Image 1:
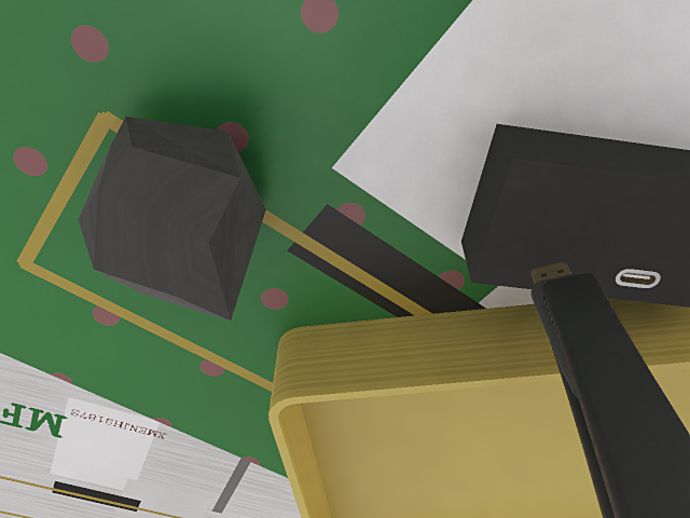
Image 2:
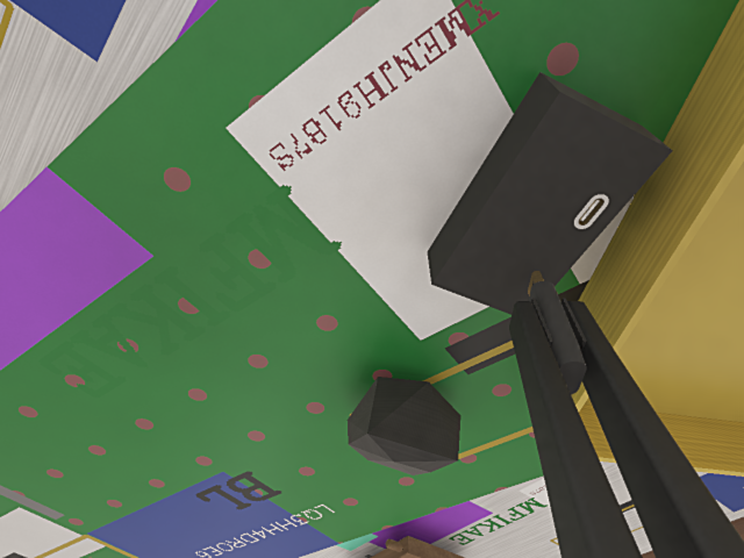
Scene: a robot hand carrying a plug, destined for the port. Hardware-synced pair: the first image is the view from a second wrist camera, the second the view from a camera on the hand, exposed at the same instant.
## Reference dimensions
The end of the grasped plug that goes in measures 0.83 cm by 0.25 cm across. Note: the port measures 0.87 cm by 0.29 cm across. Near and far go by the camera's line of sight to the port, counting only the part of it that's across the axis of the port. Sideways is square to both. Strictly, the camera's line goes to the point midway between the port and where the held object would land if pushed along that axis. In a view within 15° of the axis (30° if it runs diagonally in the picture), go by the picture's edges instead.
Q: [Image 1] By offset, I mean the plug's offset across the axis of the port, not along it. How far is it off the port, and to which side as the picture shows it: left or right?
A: 16.5 mm to the left

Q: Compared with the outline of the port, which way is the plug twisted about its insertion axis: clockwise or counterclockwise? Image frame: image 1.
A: It's twisted counterclockwise.

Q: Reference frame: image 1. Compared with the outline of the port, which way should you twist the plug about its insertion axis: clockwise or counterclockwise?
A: Twist it clockwise.

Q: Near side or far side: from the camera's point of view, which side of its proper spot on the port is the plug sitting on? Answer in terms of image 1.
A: Near side

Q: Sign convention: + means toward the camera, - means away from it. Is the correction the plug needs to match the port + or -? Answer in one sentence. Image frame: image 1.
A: The correction is -.
